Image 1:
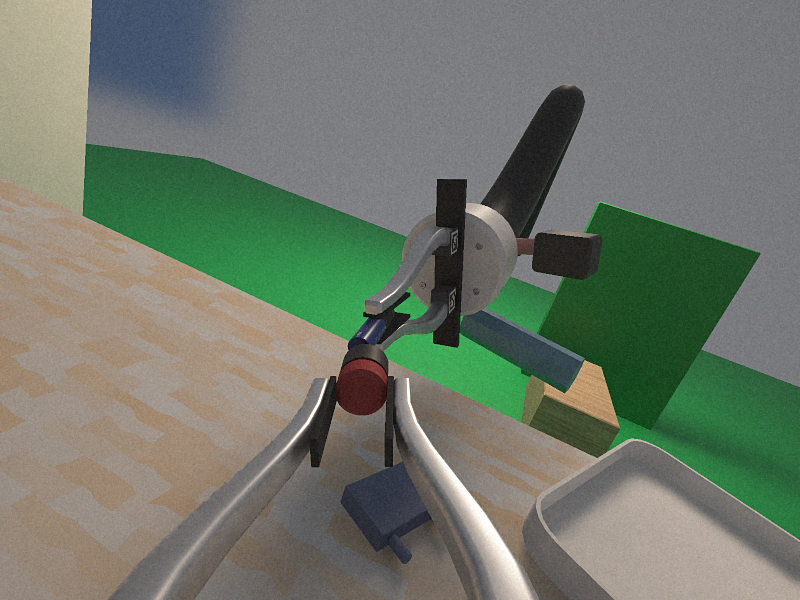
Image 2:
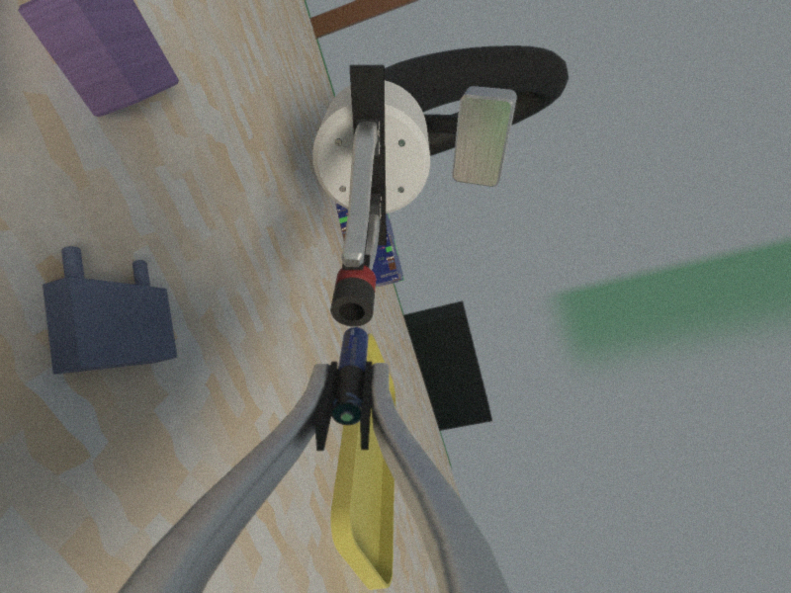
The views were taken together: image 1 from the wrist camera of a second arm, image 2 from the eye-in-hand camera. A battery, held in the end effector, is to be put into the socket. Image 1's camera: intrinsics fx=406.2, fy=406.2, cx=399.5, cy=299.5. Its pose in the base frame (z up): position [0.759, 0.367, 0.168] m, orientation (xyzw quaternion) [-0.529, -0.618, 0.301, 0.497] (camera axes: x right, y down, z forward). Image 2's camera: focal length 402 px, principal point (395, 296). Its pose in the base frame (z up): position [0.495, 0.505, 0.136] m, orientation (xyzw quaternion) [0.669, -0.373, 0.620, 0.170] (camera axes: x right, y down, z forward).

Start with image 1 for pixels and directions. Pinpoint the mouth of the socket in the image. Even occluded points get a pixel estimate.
(365, 365)
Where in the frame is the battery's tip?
(358, 348)
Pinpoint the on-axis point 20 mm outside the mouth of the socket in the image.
(369, 345)
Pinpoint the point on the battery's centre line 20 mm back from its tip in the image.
(372, 330)
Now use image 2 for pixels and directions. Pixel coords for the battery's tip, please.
(355, 337)
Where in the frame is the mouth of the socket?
(351, 312)
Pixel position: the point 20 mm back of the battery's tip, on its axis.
(352, 367)
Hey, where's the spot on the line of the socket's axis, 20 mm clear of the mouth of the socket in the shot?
(346, 347)
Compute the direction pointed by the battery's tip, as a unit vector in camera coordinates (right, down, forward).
[-0.02, -0.48, 0.88]
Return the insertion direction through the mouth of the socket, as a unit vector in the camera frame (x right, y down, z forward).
[0.02, -0.68, 0.74]
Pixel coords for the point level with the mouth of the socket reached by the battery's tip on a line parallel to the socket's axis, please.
(357, 318)
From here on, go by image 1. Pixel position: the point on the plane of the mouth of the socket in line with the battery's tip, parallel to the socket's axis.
(356, 359)
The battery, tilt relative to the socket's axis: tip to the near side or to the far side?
Far side
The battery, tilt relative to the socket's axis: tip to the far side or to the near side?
Far side
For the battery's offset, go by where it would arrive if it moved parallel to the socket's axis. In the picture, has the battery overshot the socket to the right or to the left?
It has overshot to the left.
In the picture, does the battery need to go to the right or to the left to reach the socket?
It needs to go to the right.
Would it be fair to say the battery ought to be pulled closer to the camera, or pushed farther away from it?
pushed
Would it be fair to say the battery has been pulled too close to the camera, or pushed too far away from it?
pulled
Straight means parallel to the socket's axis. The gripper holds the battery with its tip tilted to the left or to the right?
The tip is tilted to the left.
